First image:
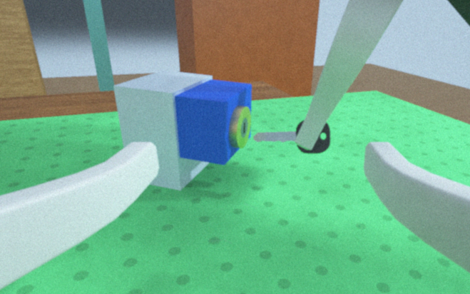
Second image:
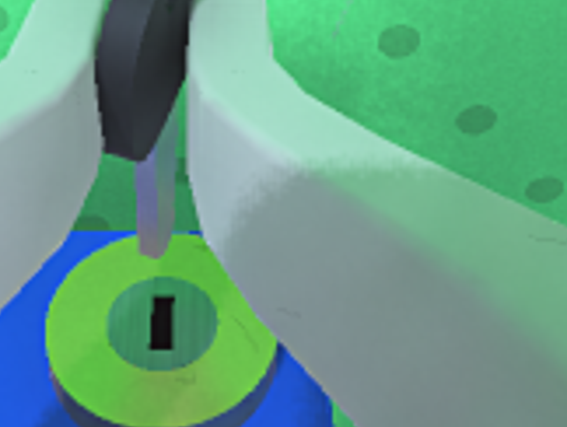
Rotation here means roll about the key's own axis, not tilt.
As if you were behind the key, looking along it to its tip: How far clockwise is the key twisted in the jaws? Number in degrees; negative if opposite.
18

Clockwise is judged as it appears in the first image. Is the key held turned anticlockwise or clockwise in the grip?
Clockwise

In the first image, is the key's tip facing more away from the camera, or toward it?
Away
